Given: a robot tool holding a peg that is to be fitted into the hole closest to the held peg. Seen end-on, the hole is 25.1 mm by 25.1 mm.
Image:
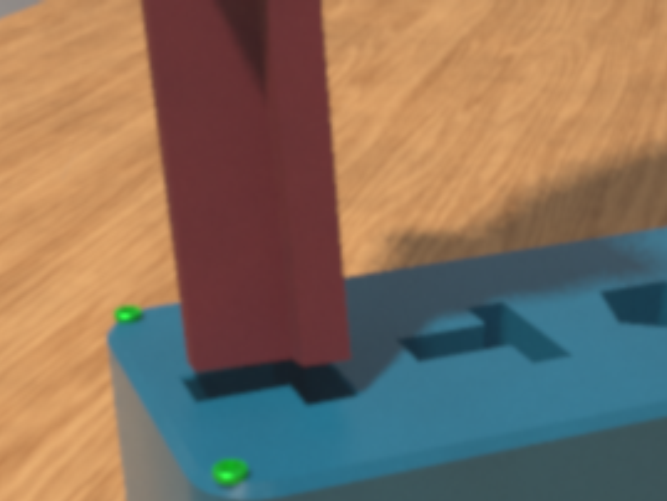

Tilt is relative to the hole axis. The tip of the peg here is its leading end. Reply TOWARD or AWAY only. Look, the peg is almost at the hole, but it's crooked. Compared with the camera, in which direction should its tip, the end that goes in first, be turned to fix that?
AWAY
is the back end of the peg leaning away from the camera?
yes
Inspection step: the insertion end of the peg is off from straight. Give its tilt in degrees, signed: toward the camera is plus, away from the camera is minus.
15°
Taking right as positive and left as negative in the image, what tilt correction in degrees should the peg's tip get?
-4°
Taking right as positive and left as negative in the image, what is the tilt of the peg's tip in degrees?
4°
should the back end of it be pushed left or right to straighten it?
right
